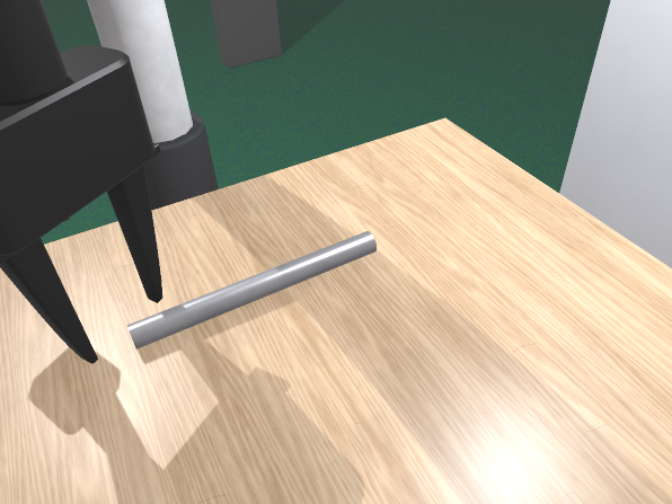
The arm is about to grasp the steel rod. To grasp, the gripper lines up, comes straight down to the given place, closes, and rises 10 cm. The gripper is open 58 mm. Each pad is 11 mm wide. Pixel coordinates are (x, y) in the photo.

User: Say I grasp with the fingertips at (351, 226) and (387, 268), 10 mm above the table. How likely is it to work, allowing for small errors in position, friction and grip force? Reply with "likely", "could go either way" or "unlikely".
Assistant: could go either way
